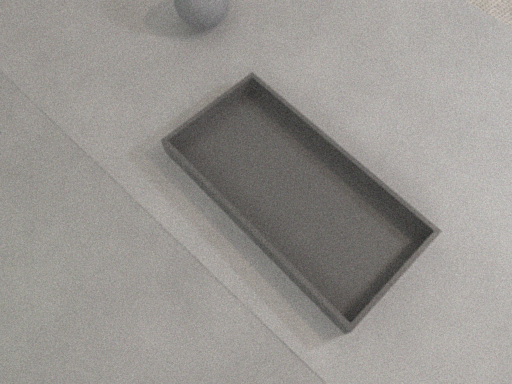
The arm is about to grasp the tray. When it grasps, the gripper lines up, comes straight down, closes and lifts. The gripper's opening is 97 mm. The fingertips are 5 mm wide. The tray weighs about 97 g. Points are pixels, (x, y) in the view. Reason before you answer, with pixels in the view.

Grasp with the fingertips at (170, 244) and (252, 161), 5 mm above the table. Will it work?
Way in: clear.
The fingers overlap it by 15 mm from their tips.
Width at the pads: 3 mm
Once gripped, the pads press on it about 5° from head-on.
Weight: about 97 g
Center of mass: (292, 191), 64 mm horizontally from the middle of where it's gripped
The pads can hold that.
Answer: Yes.
